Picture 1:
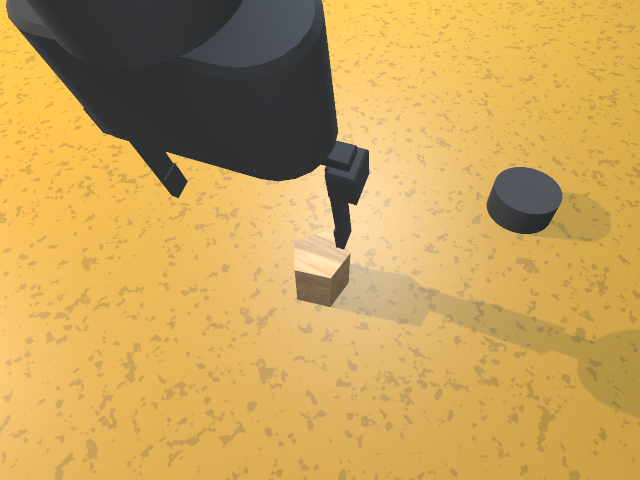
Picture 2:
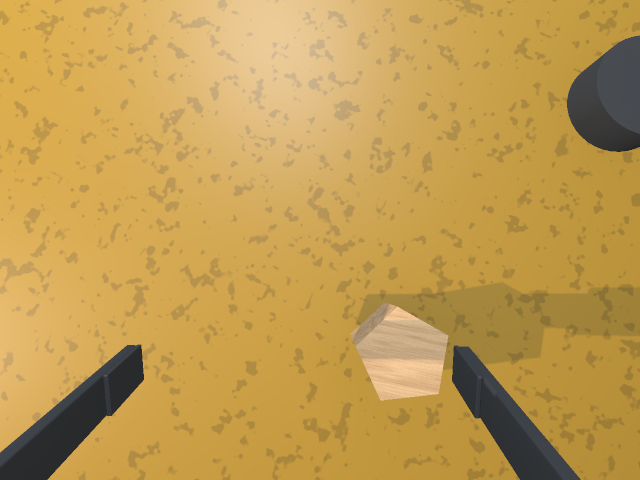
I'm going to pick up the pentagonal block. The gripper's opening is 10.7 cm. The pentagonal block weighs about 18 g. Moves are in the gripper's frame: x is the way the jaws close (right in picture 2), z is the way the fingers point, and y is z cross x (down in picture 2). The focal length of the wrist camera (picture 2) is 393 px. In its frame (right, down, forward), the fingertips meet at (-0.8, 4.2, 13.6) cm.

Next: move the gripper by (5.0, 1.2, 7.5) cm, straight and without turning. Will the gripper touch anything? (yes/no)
yes

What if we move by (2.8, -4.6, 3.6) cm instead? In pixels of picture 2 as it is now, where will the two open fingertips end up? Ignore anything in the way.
(241, 220) and (498, 219)

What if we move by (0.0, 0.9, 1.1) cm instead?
(158, 370) and (442, 371)
